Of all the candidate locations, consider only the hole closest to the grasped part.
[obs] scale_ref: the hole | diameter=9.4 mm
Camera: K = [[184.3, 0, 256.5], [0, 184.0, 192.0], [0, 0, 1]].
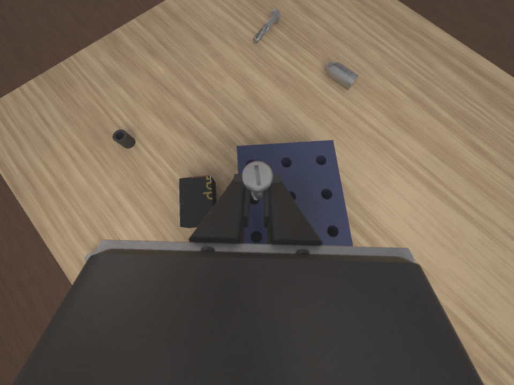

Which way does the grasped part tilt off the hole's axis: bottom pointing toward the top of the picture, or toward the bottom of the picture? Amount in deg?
2.2° up
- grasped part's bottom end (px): (256, 195)
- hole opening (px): (253, 199)
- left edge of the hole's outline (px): (248, 199)
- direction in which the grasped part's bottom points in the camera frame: [-0.01, 0.20, 0.98]
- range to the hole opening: 15.4 cm
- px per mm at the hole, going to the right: 1.2

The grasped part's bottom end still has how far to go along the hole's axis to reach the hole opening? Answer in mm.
Hard to tell from nearly end-on: roughly 0 to 16 mm. A side view would settle it.
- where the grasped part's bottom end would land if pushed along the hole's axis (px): (256, 198)
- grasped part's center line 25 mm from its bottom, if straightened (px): (257, 187)
